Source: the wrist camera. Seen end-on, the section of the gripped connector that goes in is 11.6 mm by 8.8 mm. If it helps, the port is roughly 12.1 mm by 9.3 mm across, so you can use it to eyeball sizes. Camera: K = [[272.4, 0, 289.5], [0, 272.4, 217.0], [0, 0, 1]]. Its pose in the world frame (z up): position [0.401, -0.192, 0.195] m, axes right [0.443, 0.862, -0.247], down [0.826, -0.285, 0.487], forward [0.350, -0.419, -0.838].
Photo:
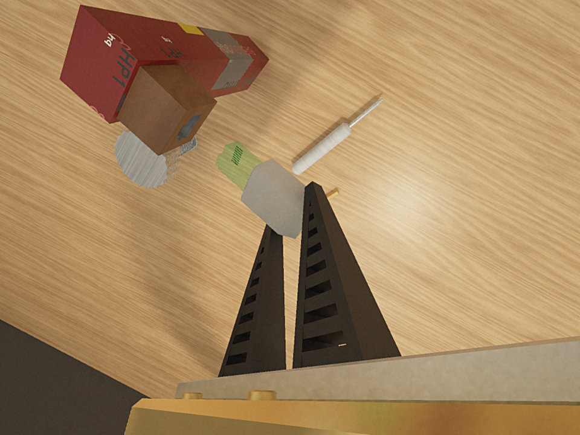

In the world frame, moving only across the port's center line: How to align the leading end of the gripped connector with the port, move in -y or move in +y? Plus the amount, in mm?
+y, 0.3 mm

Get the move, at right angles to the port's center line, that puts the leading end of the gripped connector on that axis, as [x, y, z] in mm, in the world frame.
[-0.1, 0.3, 5.3]

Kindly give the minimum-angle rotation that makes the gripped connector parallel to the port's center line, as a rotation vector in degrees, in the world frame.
[-5, 14, -12]

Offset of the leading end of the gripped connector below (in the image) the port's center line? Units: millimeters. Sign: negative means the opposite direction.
-2.6

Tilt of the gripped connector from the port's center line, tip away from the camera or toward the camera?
Away

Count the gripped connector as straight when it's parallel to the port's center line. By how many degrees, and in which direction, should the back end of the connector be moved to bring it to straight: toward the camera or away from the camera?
19°, away from the camera

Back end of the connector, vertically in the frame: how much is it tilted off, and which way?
3°, up

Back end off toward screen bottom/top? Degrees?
Toward screen top, 3°

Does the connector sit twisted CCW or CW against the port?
It sits twisted 12° CCW.

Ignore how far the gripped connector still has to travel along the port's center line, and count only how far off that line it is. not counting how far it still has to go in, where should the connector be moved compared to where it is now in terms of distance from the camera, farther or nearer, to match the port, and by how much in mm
nearer, 4.7 mm

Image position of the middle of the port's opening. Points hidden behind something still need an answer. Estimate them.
[188, 128]

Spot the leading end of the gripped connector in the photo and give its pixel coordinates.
[227, 154]

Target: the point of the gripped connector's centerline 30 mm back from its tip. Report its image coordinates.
[285, 205]

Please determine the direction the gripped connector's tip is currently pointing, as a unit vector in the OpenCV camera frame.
[-0.75, -0.65, 0.14]

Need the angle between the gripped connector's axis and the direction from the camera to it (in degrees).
64°

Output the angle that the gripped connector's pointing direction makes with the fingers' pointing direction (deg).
53°

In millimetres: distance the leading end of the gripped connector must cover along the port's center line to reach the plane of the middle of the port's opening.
15.0 mm

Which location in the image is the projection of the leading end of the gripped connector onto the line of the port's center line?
[220, 158]

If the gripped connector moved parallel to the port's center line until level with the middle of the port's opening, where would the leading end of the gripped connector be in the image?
[196, 125]

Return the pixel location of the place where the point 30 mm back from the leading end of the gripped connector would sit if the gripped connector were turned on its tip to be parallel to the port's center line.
[283, 208]
